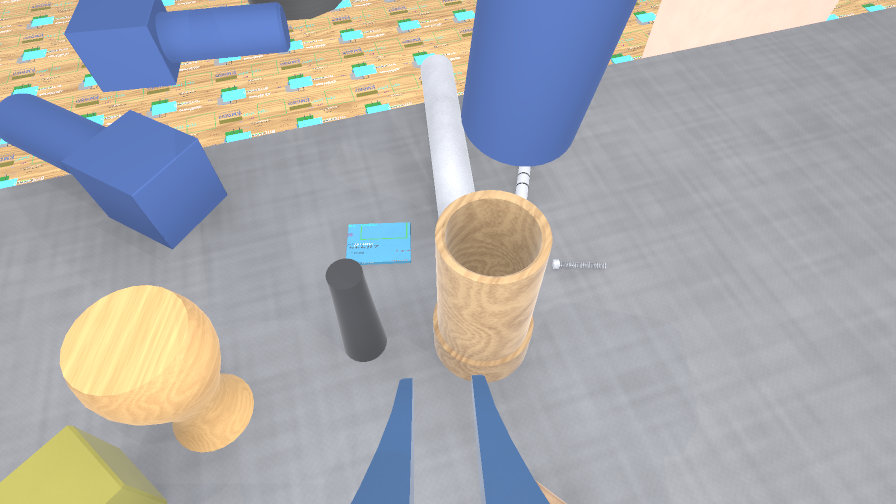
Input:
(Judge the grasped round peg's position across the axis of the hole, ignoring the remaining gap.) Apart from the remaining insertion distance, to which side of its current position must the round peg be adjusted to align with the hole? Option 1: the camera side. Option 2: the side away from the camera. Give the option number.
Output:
1

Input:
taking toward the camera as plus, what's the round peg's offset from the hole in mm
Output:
-4.4 mm

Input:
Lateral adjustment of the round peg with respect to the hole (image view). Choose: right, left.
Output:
Left

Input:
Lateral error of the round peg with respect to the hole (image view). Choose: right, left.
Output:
Right

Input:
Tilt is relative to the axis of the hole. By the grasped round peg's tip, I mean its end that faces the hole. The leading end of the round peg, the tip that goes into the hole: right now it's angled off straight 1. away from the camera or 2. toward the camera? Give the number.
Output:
1

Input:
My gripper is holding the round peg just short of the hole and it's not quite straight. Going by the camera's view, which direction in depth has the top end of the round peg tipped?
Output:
Toward the camera

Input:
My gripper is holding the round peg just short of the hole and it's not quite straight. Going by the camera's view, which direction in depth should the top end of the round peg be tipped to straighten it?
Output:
Away from the camera

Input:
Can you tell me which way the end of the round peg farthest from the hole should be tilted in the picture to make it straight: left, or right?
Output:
Left

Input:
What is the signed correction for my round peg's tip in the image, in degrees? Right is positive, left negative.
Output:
5.5°
